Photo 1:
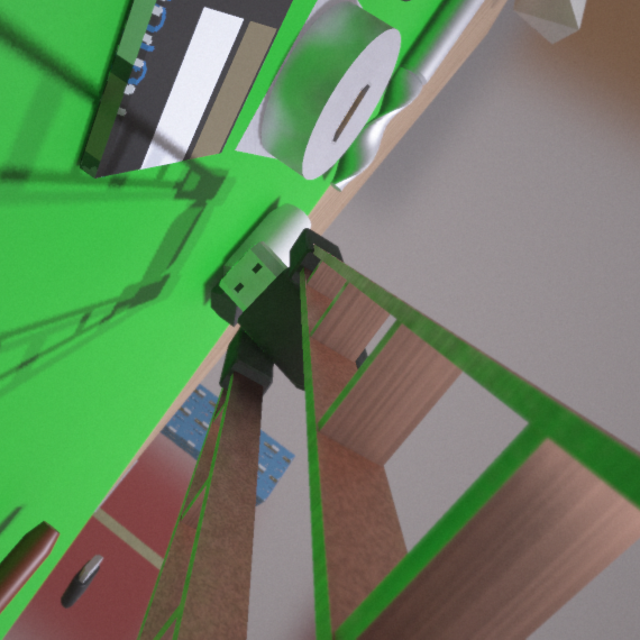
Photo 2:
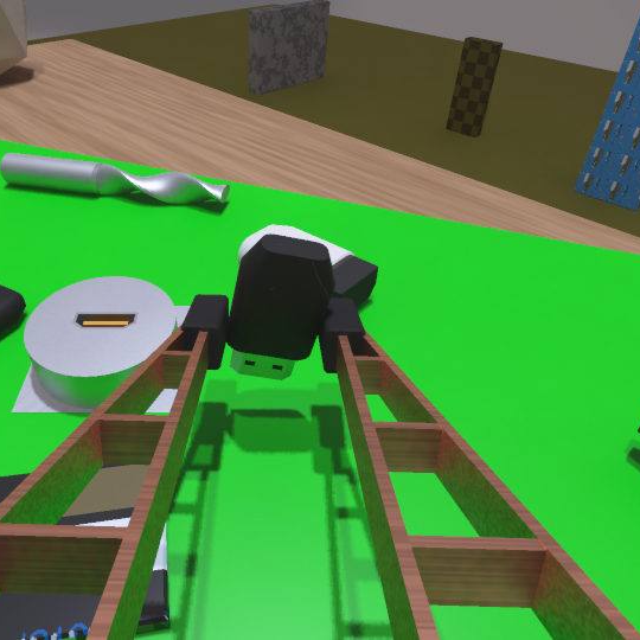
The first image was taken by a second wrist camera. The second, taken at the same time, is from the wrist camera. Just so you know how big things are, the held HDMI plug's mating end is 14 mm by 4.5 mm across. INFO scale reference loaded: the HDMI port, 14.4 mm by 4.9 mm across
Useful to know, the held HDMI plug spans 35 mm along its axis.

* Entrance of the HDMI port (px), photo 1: (350, 113)
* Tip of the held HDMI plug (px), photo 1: (239, 263)
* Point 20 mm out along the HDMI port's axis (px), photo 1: (422, 160)
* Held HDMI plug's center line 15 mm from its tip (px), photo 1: (284, 312)
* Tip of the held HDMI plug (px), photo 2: (260, 370)
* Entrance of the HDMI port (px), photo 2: (105, 320)
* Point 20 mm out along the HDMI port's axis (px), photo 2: (88, 255)
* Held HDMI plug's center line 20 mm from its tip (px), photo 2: (278, 305)
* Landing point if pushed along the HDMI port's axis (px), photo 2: (260, 374)
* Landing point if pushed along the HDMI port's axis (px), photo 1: (234, 259)

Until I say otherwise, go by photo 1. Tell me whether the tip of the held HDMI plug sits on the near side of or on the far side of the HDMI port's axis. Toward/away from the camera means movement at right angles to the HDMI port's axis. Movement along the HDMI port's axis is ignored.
Near side

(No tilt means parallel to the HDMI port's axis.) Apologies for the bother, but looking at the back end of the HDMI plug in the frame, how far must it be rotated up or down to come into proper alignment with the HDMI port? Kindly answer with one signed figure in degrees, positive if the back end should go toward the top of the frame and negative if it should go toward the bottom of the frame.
+10.4°

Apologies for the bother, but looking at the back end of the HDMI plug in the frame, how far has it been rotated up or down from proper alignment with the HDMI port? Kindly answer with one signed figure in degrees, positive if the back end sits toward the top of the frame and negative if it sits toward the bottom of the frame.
-10.4°

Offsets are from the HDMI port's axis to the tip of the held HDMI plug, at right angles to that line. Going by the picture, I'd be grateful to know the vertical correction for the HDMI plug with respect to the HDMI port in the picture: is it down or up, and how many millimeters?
Up, 41.4 mm

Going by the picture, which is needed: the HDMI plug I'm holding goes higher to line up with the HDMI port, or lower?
higher

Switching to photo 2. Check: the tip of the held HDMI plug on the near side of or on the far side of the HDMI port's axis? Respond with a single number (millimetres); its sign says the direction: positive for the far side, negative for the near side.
-25.5

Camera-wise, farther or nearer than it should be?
Nearer
